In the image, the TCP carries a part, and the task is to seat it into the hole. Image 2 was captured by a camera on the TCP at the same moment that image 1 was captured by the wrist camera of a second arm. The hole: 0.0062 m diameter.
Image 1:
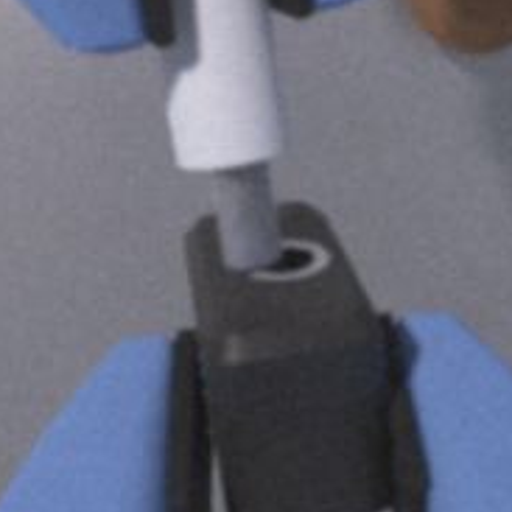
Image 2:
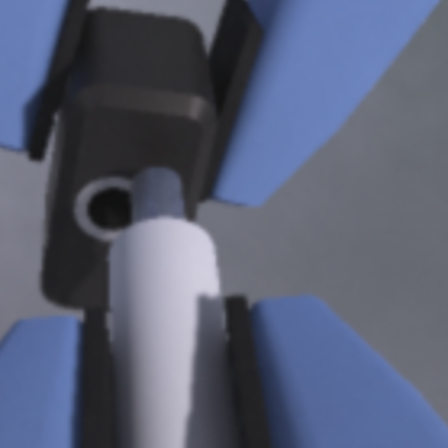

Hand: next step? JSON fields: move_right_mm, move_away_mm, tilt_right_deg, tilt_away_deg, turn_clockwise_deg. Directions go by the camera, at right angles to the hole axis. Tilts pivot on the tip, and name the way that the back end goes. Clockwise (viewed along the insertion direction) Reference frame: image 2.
{"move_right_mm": -4.8, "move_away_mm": 5.8, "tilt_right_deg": -1, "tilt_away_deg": -8, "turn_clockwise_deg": 0}

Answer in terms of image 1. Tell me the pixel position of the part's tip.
[256, 266]

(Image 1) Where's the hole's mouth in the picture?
[284, 260]

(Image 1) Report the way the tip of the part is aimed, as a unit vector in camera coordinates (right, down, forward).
[0.18, 0.97, 0.17]

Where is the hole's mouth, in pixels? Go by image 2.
[113, 209]

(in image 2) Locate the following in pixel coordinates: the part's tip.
[155, 180]

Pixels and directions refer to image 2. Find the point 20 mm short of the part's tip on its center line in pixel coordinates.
[167, 325]

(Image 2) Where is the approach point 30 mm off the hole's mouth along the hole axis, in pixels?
[117, 407]

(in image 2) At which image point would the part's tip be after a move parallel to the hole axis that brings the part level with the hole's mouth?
[154, 164]

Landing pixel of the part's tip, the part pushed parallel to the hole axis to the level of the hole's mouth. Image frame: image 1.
[259, 295]

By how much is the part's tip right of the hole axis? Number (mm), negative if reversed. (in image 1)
-3
